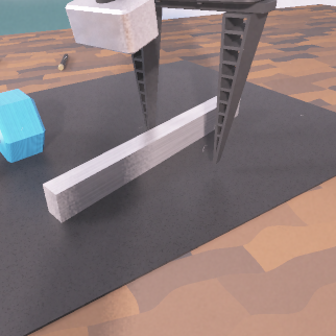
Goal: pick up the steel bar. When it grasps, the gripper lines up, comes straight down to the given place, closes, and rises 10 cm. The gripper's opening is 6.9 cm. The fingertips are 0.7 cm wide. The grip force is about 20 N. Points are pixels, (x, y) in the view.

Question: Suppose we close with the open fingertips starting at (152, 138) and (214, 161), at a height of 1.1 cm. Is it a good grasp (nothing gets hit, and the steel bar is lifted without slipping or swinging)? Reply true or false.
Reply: true
